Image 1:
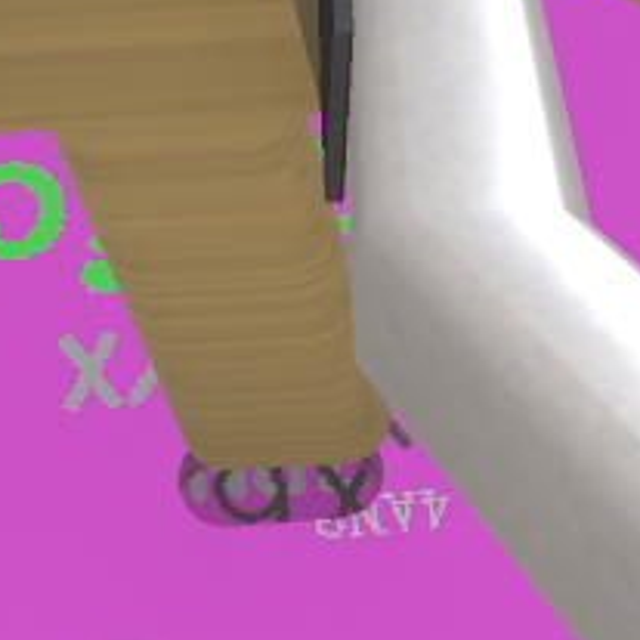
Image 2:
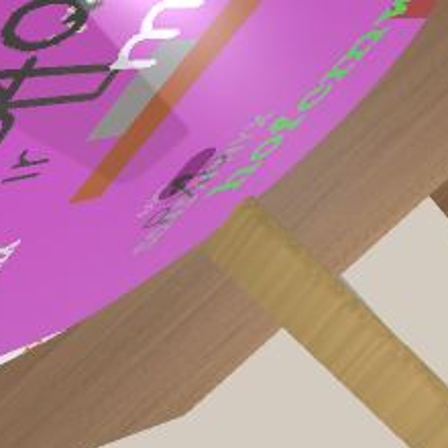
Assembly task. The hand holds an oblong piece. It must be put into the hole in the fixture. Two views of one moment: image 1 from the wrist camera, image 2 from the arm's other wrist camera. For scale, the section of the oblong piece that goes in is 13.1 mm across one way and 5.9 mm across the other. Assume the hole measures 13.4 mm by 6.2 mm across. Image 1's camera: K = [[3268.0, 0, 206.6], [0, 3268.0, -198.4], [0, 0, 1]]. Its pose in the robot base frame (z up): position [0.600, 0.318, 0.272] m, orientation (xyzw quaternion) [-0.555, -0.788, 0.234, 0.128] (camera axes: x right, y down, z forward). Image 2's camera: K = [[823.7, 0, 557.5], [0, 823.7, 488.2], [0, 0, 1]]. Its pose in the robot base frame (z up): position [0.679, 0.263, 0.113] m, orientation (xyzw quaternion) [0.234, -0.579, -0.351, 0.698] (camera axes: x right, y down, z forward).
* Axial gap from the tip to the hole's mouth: 9.7 mm
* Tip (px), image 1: (285, 421)
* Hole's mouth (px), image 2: (186, 174)
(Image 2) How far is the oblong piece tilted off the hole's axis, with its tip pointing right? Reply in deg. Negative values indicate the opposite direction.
-7
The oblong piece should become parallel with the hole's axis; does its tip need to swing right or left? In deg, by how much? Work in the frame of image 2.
Right, 7°
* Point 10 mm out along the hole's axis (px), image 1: (286, 421)
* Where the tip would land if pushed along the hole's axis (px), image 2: (187, 174)
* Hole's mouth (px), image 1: (281, 476)
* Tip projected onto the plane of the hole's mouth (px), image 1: (280, 474)
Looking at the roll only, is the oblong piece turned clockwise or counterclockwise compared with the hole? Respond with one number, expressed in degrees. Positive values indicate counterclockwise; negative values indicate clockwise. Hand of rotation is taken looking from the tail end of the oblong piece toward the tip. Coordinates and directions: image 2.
-5
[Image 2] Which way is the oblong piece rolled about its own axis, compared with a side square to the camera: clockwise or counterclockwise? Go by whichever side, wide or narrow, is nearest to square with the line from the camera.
Counterclockwise
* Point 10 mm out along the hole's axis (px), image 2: (230, 227)
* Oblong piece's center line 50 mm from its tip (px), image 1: (164, 74)
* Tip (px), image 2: (229, 225)
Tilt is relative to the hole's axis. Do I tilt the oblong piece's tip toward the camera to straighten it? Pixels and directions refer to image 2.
Yes.
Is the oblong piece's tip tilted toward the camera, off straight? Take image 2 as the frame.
No.
